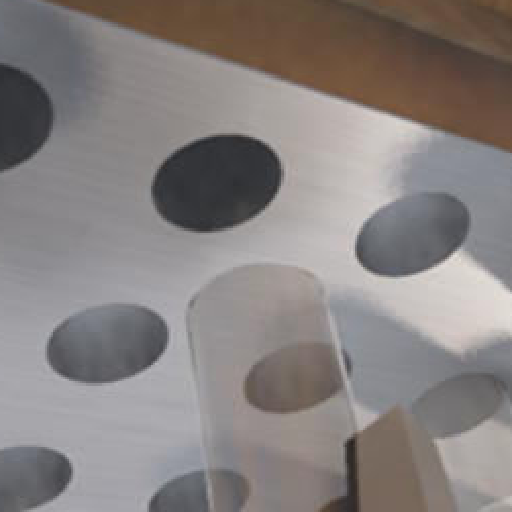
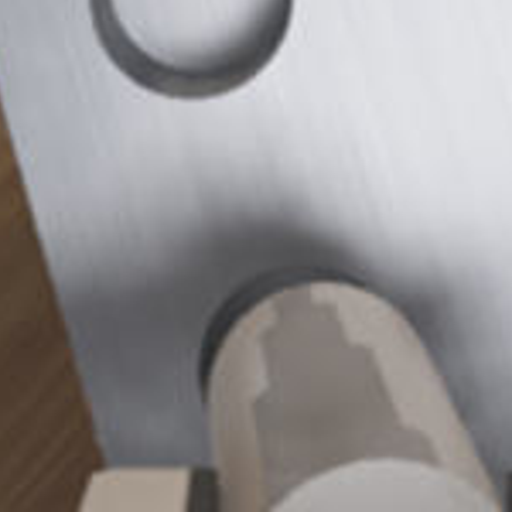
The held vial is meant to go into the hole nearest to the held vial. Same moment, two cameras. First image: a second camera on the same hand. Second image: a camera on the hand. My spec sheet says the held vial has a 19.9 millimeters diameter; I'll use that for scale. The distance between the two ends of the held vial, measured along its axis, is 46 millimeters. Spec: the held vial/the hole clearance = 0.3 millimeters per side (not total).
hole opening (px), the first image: [217, 184]
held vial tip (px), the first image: [255, 303]
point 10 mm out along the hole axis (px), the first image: [230, 232]
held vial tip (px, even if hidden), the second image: [320, 395]
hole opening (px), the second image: [302, 370]
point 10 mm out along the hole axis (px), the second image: [302, 401]
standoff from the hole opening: 21 mm
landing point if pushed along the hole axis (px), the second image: [319, 331]
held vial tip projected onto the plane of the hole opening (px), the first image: [226, 201]

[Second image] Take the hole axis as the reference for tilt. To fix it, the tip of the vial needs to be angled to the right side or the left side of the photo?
It needs to be angled to the right side.

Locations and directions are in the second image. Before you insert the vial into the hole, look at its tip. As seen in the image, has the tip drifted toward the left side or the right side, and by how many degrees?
The left side, 4 degrees

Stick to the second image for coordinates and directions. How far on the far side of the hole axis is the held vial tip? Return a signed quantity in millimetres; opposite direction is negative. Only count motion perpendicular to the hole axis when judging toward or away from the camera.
-4

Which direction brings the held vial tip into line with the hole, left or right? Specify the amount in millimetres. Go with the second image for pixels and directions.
left, 2 mm

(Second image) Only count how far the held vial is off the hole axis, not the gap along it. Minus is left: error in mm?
2 mm

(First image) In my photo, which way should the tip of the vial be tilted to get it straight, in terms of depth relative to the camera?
Away from the camera

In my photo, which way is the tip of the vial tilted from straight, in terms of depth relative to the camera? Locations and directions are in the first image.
Toward the camera

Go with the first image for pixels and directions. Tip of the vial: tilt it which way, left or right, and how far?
4° to the left

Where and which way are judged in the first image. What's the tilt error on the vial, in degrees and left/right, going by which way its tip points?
4° right
